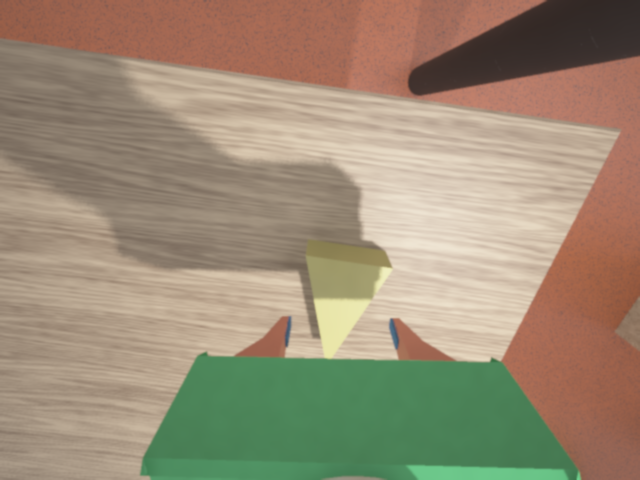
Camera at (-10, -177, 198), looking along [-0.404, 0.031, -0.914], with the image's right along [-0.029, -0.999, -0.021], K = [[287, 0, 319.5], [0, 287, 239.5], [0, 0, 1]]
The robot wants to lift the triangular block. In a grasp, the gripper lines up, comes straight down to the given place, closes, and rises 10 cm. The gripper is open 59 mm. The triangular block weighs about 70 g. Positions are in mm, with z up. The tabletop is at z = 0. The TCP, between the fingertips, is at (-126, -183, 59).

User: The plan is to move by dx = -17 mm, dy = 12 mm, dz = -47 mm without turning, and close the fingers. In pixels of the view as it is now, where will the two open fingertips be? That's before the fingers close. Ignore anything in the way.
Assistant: (284, 297) and (359, 299)

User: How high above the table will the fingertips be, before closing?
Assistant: 11 mm

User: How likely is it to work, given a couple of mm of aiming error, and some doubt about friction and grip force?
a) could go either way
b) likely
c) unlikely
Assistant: a

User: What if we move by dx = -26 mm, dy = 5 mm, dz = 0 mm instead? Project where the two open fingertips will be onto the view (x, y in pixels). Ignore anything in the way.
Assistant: (286, 353) and (378, 355)

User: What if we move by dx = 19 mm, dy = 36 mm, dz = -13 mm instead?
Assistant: (234, 283) and (328, 285)

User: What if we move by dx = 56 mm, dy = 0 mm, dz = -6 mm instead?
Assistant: (285, 230) and (394, 232)

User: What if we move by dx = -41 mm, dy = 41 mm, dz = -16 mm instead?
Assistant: (240, 352) and (322, 353)
